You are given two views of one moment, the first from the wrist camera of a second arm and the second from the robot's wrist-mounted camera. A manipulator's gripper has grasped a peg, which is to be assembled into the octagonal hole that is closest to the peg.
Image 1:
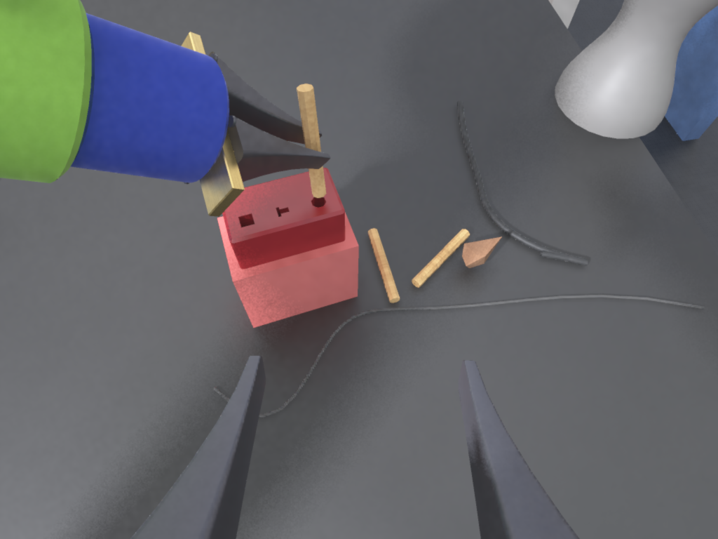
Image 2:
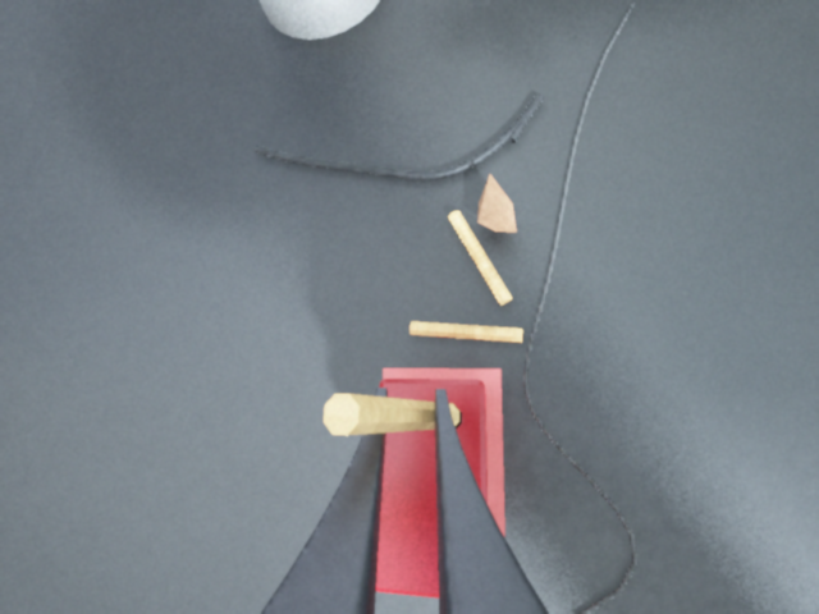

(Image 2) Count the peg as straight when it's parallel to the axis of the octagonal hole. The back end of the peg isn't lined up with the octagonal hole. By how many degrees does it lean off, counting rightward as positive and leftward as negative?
-12.9°

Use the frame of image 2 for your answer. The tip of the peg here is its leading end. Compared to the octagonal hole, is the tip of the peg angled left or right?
Right.

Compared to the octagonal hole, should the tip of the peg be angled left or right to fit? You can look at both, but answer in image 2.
Left.

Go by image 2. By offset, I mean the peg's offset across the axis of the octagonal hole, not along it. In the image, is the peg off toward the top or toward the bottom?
Top

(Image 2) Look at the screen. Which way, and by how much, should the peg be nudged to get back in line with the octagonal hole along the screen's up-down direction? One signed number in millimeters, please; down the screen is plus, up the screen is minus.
+0.9 mm

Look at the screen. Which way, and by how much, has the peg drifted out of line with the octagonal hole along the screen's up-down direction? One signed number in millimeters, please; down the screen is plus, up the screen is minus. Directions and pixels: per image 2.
-0.9 mm
